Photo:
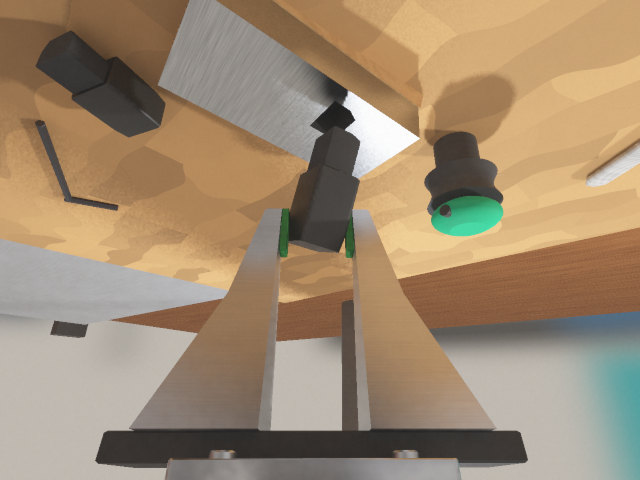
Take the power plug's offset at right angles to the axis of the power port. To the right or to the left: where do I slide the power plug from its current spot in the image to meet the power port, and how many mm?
To the left, 2.5 mm
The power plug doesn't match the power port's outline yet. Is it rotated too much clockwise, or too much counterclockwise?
It's rotated too much counterclockwise.
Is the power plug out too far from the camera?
No
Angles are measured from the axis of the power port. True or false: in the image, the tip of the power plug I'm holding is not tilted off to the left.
True
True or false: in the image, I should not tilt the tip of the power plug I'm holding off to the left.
False
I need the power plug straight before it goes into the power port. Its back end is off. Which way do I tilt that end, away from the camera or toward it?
Toward the camera.
